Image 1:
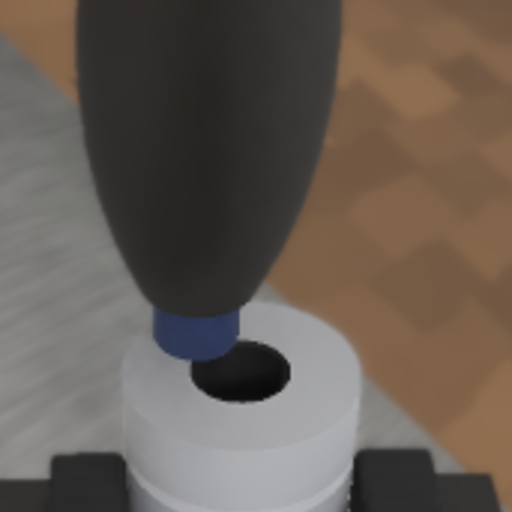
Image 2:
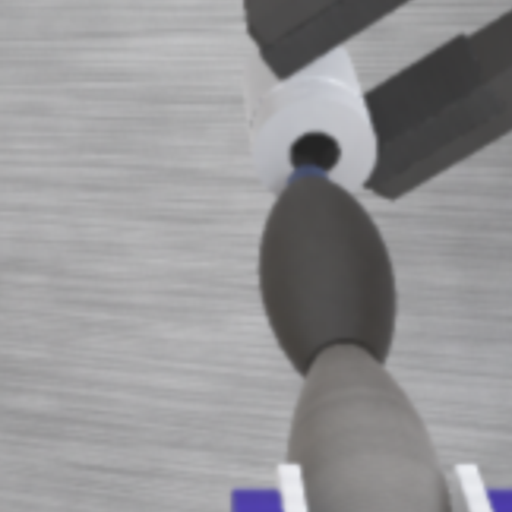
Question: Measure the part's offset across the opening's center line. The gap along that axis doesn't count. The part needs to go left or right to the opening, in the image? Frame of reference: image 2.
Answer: Right

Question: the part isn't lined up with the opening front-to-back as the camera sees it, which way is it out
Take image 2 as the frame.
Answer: back, away from the camera

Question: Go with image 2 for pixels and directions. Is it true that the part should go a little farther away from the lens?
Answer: No
